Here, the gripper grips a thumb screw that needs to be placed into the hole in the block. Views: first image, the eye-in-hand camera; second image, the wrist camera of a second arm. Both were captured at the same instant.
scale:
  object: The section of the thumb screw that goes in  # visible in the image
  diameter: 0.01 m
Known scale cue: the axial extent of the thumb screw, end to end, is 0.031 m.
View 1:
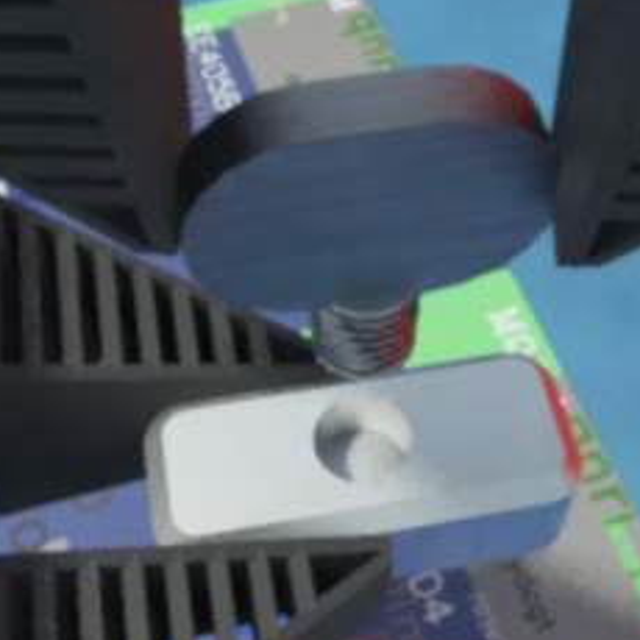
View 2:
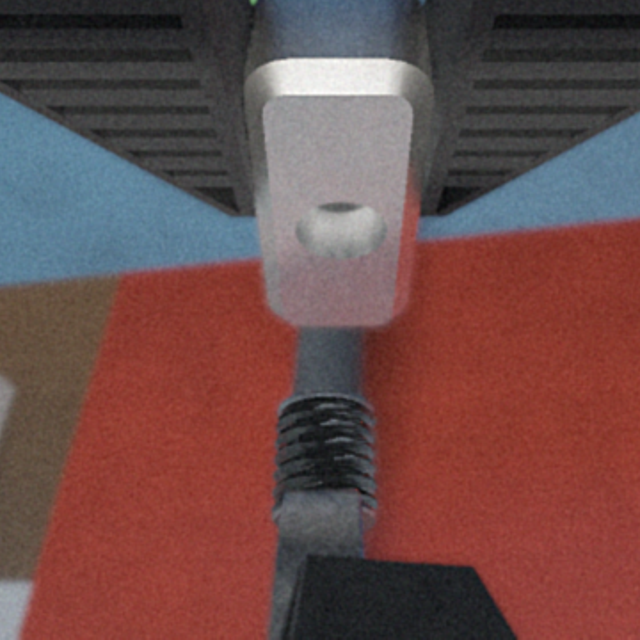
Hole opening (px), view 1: (362, 438)
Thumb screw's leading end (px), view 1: (363, 338)
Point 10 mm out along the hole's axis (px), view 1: (363, 392)
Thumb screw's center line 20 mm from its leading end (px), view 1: (367, 200)
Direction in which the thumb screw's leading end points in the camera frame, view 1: [0.00, 0.58, 0.81]
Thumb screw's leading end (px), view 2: (326, 409)
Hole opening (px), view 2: (341, 231)
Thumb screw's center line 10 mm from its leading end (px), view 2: (324, 513)
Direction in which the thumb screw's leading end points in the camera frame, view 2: [0.00, -0.77, 0.64]
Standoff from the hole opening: 22.8 mm
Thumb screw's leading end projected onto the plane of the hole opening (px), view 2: (327, 228)
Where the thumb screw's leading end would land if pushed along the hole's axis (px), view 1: (360, 452)
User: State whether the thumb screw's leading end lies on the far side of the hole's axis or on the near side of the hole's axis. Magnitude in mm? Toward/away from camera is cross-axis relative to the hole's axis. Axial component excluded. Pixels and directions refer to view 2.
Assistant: 0.6 mm to the near side
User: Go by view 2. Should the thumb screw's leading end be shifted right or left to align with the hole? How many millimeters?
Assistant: 1.6 mm right
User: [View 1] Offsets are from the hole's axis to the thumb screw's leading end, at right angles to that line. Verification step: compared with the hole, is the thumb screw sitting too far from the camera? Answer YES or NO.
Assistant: NO
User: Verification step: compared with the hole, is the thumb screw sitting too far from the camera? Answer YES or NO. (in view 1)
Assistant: NO
